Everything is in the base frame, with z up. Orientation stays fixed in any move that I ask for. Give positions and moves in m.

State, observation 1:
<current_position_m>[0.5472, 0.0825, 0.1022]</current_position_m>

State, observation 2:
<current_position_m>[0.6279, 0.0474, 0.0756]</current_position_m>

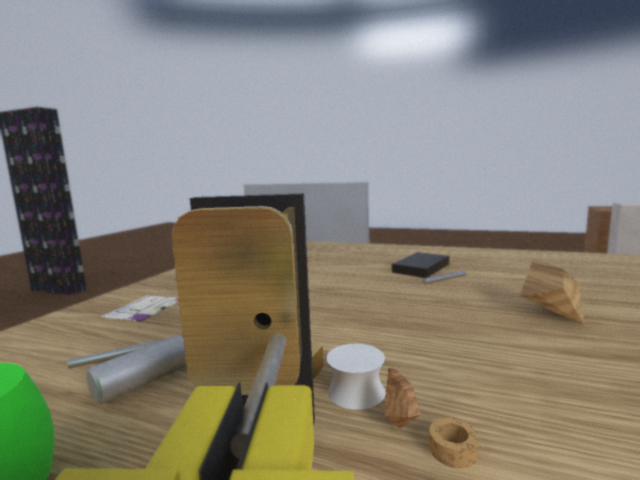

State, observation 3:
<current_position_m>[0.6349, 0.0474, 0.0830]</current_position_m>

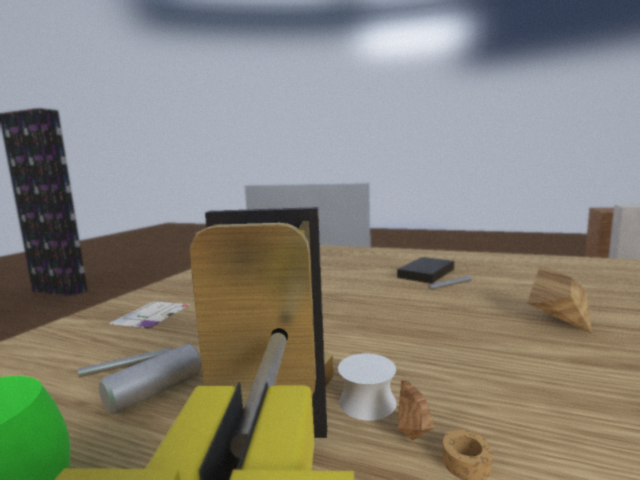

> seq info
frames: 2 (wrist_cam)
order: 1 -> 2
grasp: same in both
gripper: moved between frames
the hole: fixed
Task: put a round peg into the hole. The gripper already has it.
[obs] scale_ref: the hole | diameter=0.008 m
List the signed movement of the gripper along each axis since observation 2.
[0.0070, 0.0000, 0.0074]
